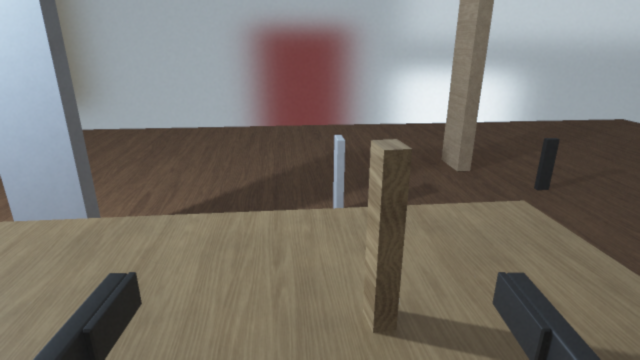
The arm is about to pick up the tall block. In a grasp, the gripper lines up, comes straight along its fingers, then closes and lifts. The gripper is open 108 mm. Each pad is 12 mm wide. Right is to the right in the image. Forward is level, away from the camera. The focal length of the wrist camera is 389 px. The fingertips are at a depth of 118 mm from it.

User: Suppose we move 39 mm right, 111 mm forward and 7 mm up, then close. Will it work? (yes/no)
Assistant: yes

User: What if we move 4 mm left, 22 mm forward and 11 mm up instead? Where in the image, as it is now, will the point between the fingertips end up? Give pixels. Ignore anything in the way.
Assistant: [307, 223]

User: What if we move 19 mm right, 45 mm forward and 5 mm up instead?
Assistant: [365, 211]
